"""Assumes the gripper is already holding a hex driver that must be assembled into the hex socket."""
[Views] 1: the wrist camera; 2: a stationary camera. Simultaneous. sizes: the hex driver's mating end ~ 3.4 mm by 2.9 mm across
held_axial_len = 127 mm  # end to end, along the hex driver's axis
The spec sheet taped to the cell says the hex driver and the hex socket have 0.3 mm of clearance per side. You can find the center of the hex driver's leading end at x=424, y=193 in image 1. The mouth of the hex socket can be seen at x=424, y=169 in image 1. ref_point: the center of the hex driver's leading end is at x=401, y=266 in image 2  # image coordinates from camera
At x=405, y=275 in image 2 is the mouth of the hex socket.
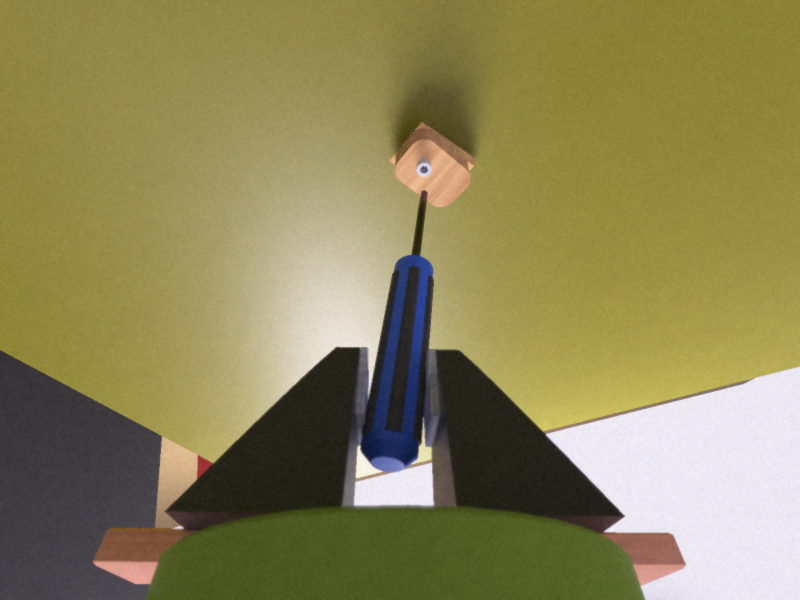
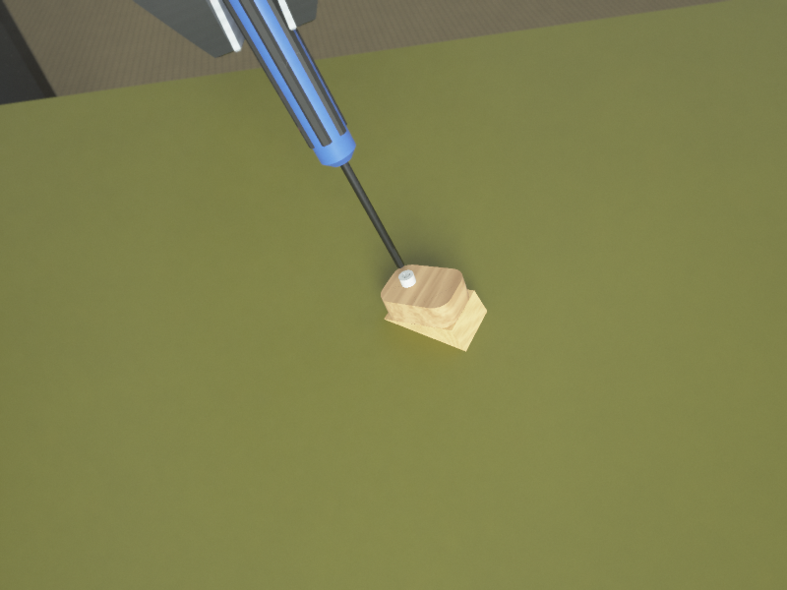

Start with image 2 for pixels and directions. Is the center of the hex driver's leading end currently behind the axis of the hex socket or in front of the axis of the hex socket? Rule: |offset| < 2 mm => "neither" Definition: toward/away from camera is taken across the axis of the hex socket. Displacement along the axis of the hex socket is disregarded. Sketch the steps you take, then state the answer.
Image 2: tip at x=401, y=266, hex socket at x=405, y=275
Image 1: tip at x=424, y=193, hex socket at x=424, y=169
Let g be the gap along the axis, d the offset away from image 2's camera, and s the offset to the right in image 2
s ≈ -0.4 mm
In image 2 it looks 4.3 mm out along the axis: 0.8 g + 0.6 d = 4.3
In image 1 it looks 10.0 mm out along the axis: 0.46 g - 0.89 d + 0.03 s = 10.0
Solving: g = 10.0 mm, d = -6.1 mm
Answer: in front

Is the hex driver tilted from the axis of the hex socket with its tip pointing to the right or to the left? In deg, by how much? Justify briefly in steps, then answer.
Tip at x=401, y=266
50 mm back along its center line: x=345, y=165
If it were straight, that would be at x=357, y=161
The difference has a component of 13.5 px to the left
At about 2.79 px/mm, that's 13.5 / 2.79 = 4.8 mm
Its rear end leans asin(4.8 / 50) = 6° that way, so its tip points to the right
Answer: right, 6 deg

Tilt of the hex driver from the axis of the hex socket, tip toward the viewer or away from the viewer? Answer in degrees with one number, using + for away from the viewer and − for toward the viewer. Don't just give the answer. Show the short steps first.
Tip at x=401, y=266
50 mm back along its center line: x=345, y=165
If it were straight, that would be at x=357, y=161
The difference has a component of 1.8 px away from the viewer
At about 1.19 px/mm, that's 1.8 / 1.19 = 1.5 mm
Its rear end leans asin(1.5 / 50) = 2° that way, so its tip points toward the viewer
Answer: -2
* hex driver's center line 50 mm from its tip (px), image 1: x=415, y=261
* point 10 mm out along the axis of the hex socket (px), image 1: x=424, y=180
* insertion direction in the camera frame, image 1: [0.01, -0.72, 0.69]
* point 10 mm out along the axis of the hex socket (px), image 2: x=398, y=257
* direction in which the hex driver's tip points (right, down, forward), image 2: [0.41, 0.69, 0.59]
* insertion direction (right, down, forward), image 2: [0.32, 0.71, 0.62]
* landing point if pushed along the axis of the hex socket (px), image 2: x=408, y=283
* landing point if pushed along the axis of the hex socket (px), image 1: x=423, y=182
